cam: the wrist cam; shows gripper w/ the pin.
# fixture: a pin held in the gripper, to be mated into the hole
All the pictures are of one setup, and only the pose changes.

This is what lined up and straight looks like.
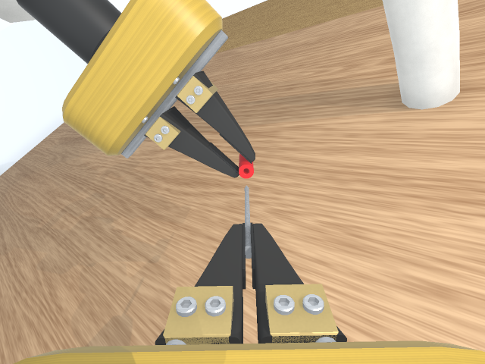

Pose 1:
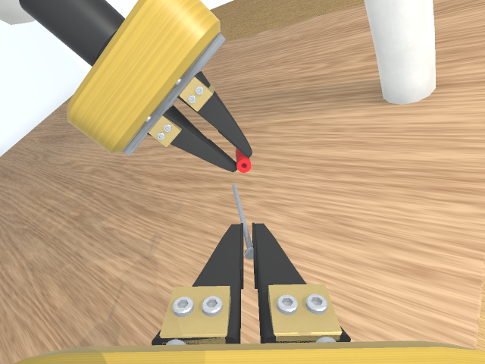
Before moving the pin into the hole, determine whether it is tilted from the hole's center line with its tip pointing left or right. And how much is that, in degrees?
4.8 degrees left
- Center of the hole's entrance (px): (244, 166)
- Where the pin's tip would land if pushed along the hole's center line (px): (232, 162)
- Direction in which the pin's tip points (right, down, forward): [-0.14, -0.44, 0.88]

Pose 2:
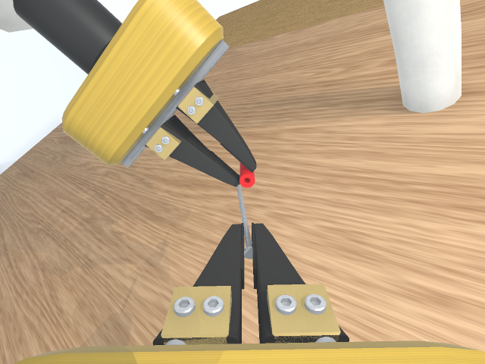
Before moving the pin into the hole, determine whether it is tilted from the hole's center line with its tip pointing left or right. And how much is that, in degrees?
5.2 degrees left
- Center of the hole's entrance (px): (247, 180)
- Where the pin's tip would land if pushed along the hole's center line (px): (238, 172)
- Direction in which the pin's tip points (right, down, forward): [-0.09, -0.42, 0.90]

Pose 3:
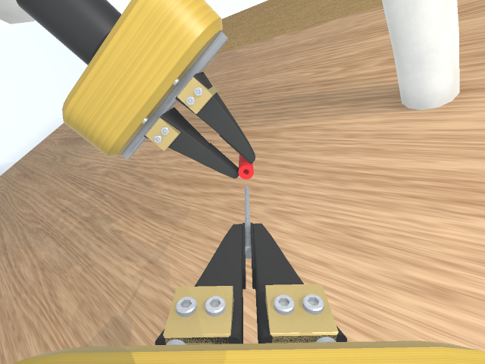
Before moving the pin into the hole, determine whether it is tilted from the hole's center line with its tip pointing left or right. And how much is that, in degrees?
0.0 degrees
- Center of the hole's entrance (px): (246, 172)
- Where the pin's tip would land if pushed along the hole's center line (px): (246, 171)
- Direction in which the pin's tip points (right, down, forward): [0.00, -0.41, 0.91]

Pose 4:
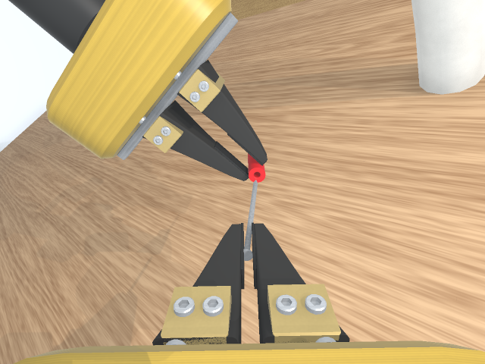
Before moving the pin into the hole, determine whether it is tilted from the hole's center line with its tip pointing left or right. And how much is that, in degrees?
6.0 degrees right
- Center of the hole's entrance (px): (257, 175)
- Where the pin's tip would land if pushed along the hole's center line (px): (255, 176)
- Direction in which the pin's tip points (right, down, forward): [0.10, -0.49, 0.87]

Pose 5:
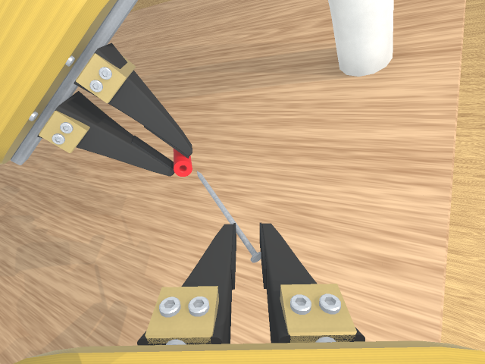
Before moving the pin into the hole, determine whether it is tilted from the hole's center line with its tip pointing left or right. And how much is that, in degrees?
17.7 degrees left
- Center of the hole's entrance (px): (183, 168)
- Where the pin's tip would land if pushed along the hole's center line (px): (196, 166)
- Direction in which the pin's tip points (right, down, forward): [-0.50, -0.59, 0.63]

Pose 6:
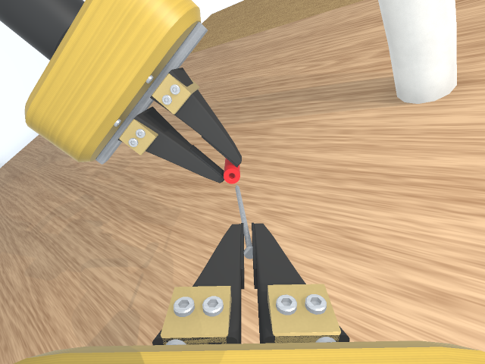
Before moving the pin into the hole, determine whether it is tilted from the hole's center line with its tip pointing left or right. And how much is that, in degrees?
5.1 degrees left
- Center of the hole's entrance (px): (231, 176)
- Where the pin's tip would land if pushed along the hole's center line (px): (236, 179)
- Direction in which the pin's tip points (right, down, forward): [-0.11, -0.42, 0.90]

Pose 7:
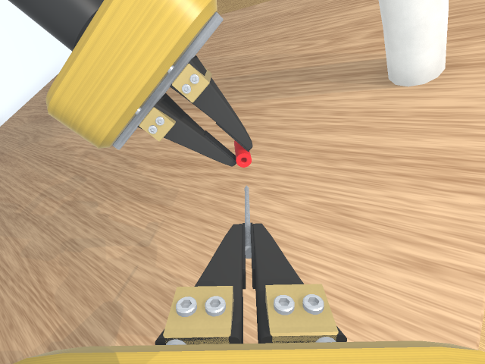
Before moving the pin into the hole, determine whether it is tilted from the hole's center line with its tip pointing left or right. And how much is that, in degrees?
3.3 degrees right
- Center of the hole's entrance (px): (243, 160)
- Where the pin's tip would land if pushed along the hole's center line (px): (243, 167)
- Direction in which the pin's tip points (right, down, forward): [0.00, -0.41, 0.91]
